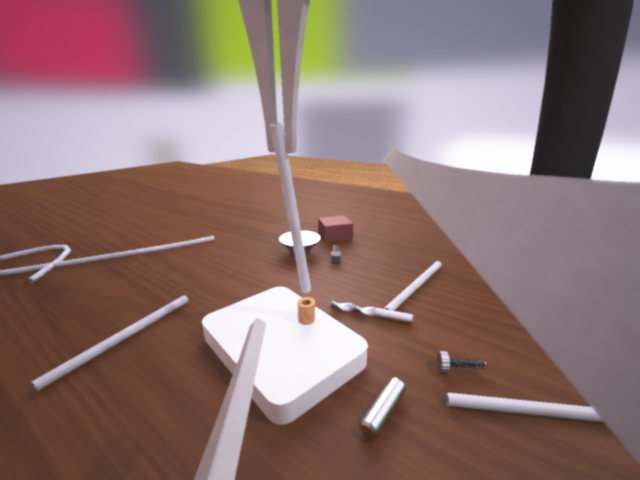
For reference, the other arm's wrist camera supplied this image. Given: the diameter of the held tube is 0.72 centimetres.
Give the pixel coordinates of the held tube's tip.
[306, 289]
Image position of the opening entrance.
[306, 302]
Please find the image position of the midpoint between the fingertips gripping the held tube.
[282, 152]
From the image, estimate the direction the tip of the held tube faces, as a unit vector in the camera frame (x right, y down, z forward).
[0.13, 0.87, 0.48]
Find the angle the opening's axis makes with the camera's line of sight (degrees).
57
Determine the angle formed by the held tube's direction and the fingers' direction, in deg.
10
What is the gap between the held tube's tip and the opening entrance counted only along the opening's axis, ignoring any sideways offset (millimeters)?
11.1
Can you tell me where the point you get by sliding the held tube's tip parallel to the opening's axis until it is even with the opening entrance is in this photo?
[306, 302]
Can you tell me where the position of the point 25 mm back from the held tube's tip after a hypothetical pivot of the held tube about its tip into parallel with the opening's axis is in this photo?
[305, 259]
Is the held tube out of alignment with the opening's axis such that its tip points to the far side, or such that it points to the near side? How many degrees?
7° to the far side
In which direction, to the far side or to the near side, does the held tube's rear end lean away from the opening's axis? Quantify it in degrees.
7° to the near side
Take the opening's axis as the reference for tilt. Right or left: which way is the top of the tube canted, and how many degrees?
Left, 7 degrees
